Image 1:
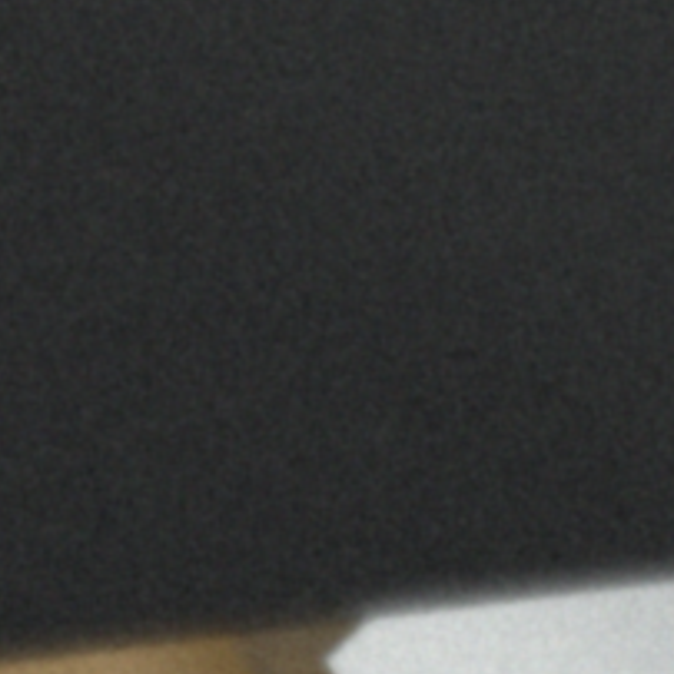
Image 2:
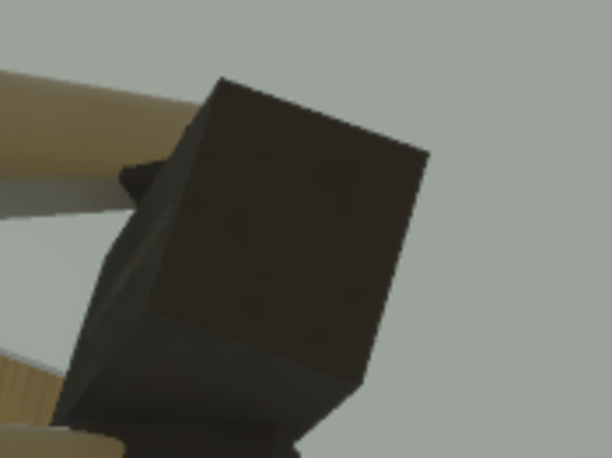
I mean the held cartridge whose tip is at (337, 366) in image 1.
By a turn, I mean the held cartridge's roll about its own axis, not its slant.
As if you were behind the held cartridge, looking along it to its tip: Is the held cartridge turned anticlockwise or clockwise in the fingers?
anticlockwise
